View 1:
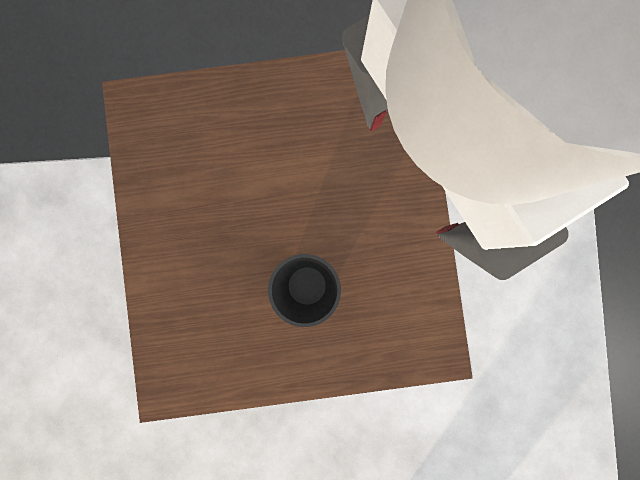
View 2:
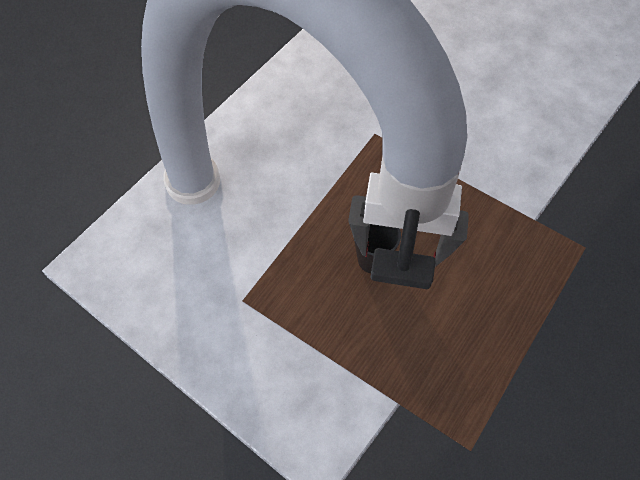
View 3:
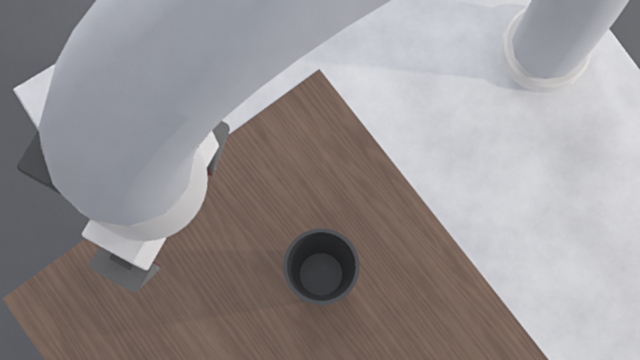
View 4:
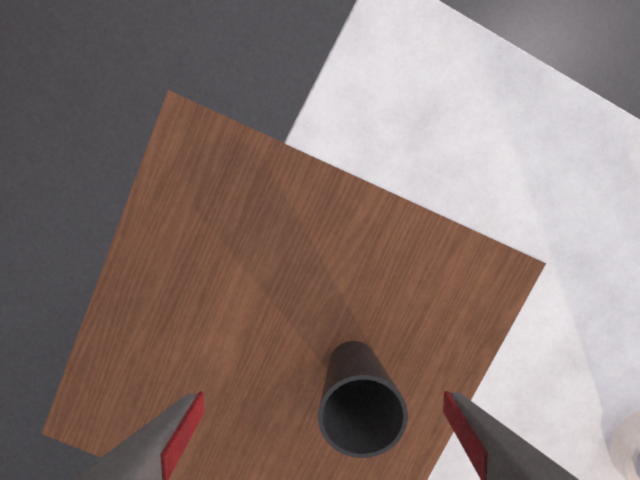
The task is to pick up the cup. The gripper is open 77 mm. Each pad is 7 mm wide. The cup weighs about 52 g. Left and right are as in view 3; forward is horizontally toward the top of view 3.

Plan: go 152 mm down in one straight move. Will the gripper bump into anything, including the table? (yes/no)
no
